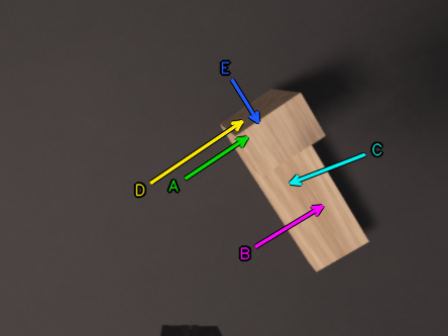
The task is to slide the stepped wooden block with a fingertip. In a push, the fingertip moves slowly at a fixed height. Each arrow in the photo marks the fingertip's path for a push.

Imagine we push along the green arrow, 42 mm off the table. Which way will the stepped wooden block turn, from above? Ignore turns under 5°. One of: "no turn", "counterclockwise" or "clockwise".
clockwise
